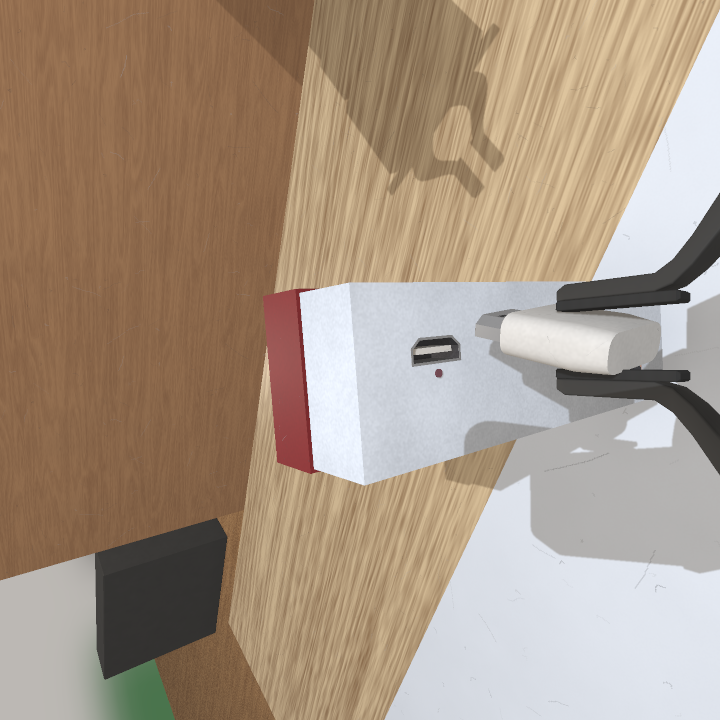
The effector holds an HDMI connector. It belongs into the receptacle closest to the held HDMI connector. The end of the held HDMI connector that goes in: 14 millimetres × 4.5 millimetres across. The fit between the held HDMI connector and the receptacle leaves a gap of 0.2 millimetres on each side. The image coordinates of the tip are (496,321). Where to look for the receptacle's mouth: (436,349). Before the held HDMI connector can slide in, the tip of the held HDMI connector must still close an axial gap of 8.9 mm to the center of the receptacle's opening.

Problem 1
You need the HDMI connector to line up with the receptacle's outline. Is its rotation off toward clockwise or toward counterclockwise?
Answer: It's off toward counterclockwise.

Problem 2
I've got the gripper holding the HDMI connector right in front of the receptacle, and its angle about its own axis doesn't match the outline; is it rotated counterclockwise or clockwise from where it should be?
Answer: It's rotated 5° counterclockwise from where it should be.

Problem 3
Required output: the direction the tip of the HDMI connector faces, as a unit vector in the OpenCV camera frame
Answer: [-0.58, -0.21, 0.78]

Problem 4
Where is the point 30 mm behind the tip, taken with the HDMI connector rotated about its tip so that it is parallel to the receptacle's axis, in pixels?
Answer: (636,310)

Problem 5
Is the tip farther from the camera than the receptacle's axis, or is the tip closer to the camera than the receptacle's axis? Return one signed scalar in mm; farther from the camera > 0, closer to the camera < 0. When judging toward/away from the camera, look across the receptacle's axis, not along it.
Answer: 10

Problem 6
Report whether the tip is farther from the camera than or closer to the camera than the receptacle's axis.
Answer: farther

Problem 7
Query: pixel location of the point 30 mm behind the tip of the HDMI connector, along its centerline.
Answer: (632,347)

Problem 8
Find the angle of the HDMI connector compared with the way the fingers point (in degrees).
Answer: 12°

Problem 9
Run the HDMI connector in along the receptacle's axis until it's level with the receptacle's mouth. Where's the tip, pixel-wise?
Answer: (465,323)

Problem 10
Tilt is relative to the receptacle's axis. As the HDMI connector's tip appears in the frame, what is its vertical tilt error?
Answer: Tip tilted up

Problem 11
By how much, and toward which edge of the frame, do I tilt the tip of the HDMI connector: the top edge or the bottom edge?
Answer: 12° toward the bottom edge

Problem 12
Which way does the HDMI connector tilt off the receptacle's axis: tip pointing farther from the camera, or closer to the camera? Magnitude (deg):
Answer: farther, 1°
